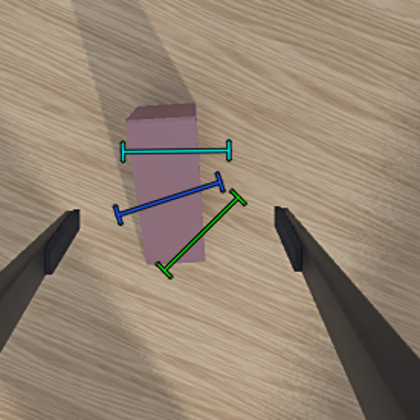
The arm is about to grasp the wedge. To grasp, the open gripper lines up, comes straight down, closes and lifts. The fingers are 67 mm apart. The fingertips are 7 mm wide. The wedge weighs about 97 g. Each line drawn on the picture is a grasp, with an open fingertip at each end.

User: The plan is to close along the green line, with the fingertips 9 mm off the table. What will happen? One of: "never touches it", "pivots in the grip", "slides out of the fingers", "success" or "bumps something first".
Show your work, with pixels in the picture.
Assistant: Open fingertips: (164, 270) and (238, 197)
Way in: clear.
The fingers overlap it by 6 mm from their tips.
They meet a corner or a slope.
That's too steep for friction to hold.
Answer: slides out of the fingers
